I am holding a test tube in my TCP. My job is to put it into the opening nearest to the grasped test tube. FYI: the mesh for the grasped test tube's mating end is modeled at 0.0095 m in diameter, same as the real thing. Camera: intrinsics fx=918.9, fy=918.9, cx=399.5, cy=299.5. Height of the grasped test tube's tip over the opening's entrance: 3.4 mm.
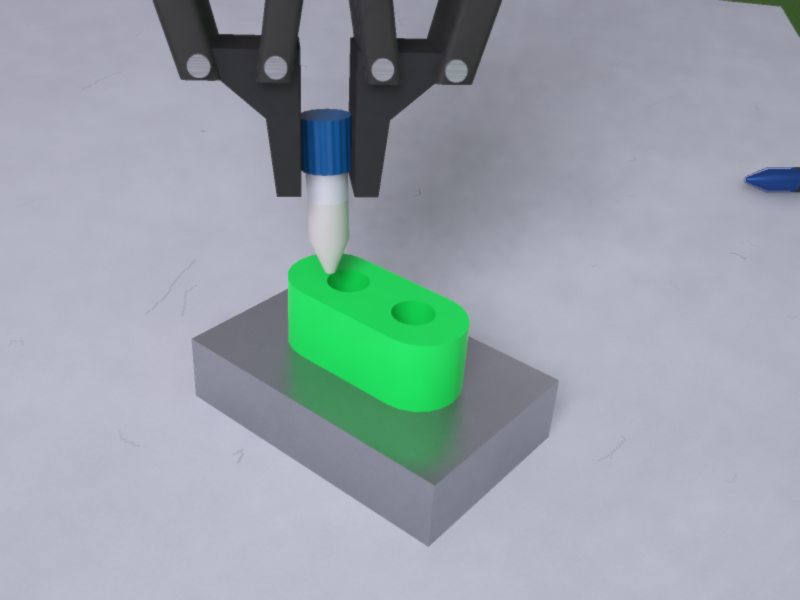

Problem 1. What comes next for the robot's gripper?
Swing the test tube's top 2.9° right and 7.2° to the near side, pivoting on its leading end. Move the test tube 4.4 mm right and 1.6 mm to the far side. Then push it straight in.
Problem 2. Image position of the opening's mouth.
(348,281)
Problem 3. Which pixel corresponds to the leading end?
(330,271)
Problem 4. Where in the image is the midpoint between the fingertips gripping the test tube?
(325,182)
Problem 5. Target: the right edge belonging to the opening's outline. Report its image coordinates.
(369,281)
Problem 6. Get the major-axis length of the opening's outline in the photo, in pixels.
43 px
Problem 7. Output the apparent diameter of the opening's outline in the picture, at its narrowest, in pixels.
22 px
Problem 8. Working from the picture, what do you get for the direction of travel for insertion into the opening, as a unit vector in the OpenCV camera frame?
[-0.06, 0.85, 0.53]
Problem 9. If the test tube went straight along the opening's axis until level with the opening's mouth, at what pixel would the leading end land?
(330,283)
